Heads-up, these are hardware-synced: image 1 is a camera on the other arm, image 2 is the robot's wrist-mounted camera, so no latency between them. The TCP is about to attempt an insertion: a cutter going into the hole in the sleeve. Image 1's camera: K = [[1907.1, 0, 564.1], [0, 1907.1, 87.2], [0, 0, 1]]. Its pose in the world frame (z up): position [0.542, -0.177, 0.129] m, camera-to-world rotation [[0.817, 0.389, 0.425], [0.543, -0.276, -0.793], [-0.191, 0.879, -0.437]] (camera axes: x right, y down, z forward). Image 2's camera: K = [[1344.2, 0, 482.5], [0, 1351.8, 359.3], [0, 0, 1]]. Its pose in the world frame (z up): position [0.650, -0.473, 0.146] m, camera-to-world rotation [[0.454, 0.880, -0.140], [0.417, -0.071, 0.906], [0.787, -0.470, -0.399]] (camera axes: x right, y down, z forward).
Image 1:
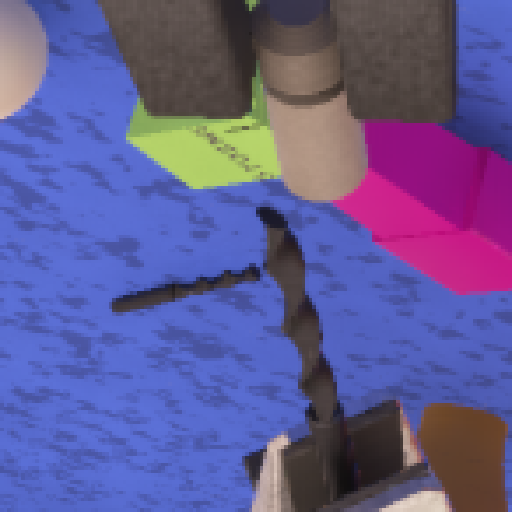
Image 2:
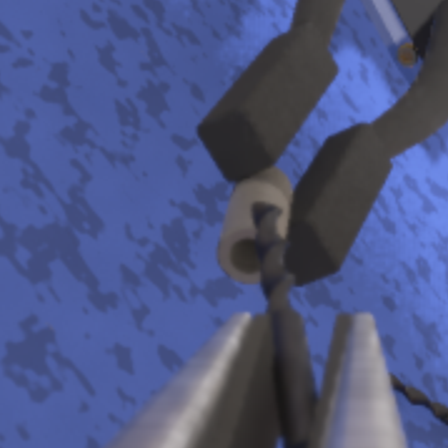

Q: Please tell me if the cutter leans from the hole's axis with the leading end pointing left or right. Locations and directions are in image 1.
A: left
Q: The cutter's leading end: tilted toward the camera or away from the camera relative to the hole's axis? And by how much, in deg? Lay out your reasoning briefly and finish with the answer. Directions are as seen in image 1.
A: Leading end at [271, 217]
30 mm back along its center line: [321, 403]
If it were straight, that would be at [306, 374]
The difference has a component of 33.3 px toward the camera
At about 8.52 px/mm, that's 33.3 / 8.52 = 3.9 mm
Its back end leans asin(3.9 / 30) = 7° that way, so its leading end points away from the camera
So: away, 7 deg
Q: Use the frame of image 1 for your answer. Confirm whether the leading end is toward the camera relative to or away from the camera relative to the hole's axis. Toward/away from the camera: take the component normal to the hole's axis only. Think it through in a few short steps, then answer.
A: Image 1: leading end at [271, 217], hole at [324, 167]
Image 2: leading end at [266, 209], hole at [248, 256]
Let g be the gap along the axis, d the offset away from image 1's camera, and s the offset to the right in image 1
s ≈ -5.6 mm
In image 1 it looks 3.7 mm out along the axis: 0.57 g - 0.82 d - 0.02 s = 3.7
In image 2 it looks -6.1 mm out along the axis: 0.42 g + 0.43 d + 0.8 s = -6.1
Solving: g = 0.4 mm, d = -4.1 mm
So: toward
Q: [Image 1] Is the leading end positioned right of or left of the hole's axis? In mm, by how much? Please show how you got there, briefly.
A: Leading end at [271, 217], hole at [324, 167]
Gap along the axis ≈ 0.4 mm
Pushed straight in, it lands at [271, 215]
Its miss has a component of 61.6 px left
Scale that way ≈ 10.93 px/mm
Offset = 61.6 / 10.93 = 5.6 mm
So: left, 5.6 mm
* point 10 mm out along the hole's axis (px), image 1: [334, 225]
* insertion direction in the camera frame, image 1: [0.00, -0.60, -0.80]
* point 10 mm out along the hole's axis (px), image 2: [241, 290]
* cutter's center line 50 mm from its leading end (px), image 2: [300, 416]
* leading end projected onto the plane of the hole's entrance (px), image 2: [266, 207]
